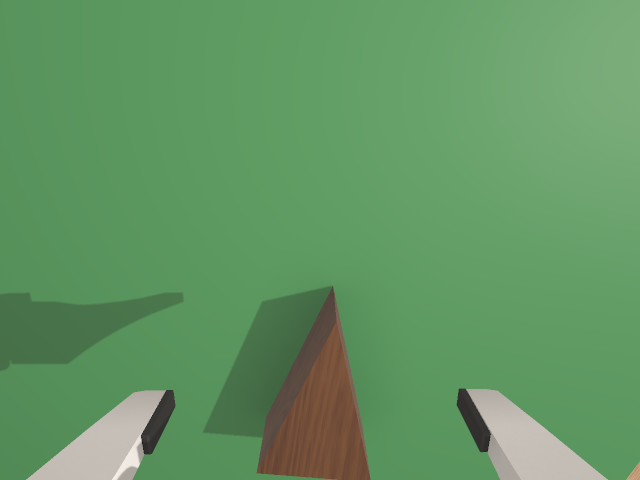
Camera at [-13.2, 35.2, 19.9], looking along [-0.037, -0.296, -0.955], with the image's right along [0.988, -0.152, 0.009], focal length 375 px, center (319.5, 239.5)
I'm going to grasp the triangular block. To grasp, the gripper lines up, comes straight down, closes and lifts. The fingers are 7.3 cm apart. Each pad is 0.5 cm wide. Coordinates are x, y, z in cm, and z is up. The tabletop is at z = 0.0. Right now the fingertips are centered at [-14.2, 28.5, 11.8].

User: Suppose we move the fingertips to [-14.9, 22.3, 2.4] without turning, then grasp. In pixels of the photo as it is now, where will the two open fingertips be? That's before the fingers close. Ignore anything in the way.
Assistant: [255, 371] and [388, 370]

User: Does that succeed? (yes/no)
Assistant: yes

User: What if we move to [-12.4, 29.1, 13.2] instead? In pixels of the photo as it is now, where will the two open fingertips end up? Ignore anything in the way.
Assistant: [227, 409] and [564, 407]

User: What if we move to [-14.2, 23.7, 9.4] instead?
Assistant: [234, 461] and [439, 459]
